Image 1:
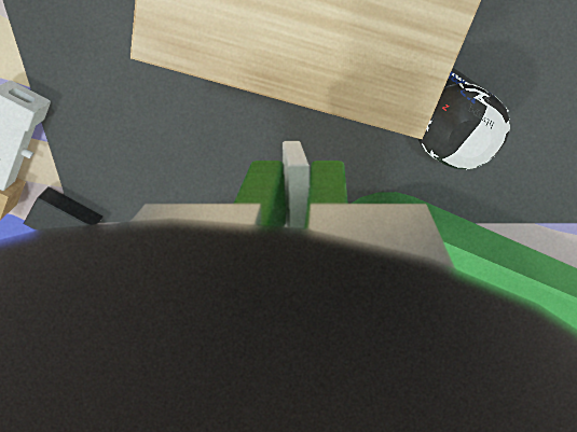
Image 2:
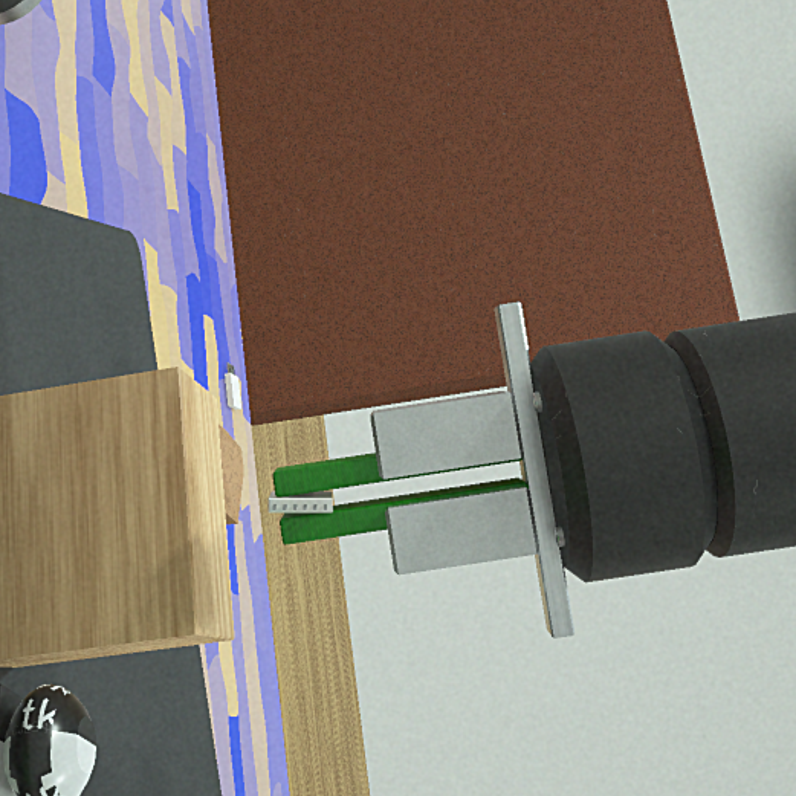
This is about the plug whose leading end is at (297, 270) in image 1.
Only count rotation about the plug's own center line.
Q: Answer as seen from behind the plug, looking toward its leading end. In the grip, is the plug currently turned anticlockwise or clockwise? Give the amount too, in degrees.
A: 9° anticlockwise
